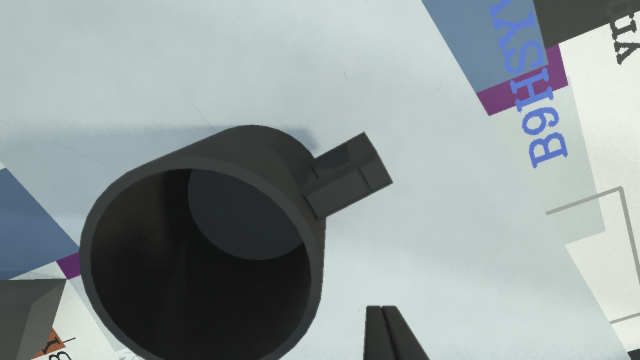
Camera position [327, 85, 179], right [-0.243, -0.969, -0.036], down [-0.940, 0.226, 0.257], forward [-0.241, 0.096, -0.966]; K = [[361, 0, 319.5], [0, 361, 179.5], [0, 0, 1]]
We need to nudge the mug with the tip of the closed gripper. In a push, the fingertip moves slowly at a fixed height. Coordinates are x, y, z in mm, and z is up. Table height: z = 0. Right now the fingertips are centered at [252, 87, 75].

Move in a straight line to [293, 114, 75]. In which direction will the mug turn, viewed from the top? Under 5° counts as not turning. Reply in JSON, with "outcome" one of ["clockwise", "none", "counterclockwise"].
{"outcome": "counterclockwise"}
